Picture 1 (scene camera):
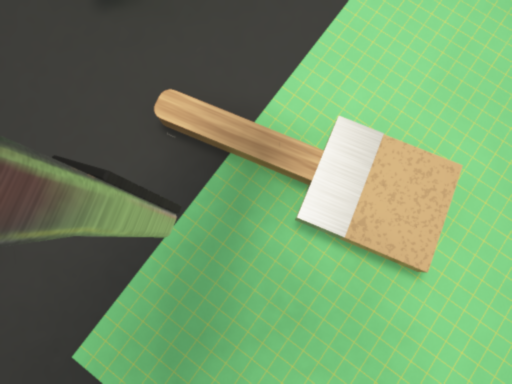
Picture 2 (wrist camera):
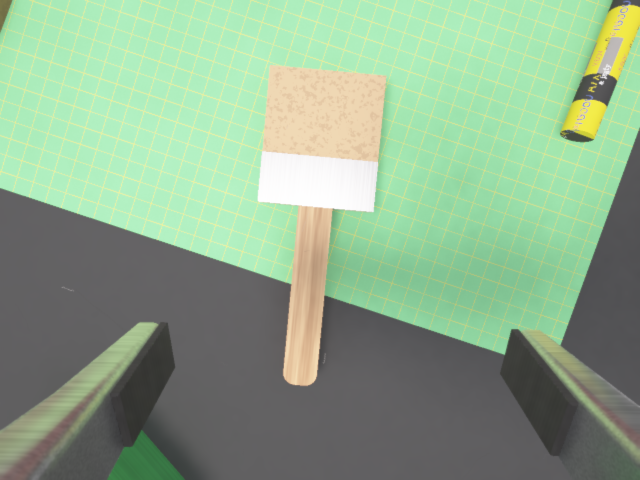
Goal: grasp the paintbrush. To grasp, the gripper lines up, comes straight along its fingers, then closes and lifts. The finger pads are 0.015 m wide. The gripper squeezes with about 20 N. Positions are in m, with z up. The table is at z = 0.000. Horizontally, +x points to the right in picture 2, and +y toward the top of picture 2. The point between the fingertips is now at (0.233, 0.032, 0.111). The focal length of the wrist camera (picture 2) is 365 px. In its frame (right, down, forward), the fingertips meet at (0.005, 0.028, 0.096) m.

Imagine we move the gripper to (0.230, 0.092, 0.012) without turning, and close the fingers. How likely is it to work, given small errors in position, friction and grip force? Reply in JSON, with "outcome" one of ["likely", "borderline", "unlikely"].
{"outcome": "borderline"}
